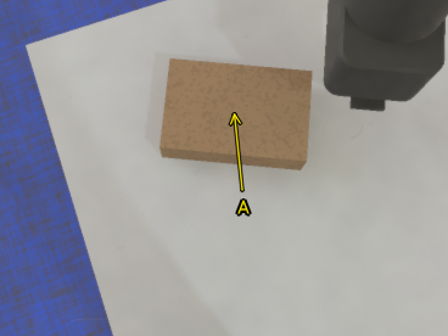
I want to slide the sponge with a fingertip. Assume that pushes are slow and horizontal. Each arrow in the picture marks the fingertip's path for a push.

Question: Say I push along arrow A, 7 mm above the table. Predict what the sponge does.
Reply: It slides along with almost no turn.
